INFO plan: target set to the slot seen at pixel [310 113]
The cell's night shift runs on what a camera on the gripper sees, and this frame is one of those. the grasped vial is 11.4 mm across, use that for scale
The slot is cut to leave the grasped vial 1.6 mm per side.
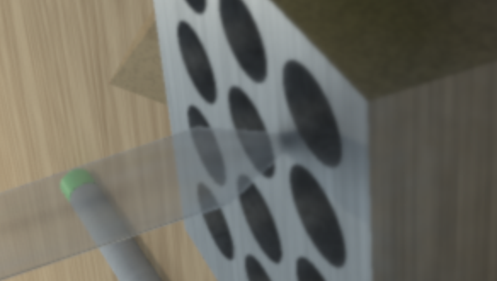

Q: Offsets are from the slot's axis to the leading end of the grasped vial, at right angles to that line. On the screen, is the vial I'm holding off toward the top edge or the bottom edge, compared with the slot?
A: bottom

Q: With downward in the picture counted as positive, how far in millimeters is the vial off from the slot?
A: +2.4 mm

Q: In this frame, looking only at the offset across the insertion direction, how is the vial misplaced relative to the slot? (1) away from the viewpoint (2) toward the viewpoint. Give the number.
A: 1
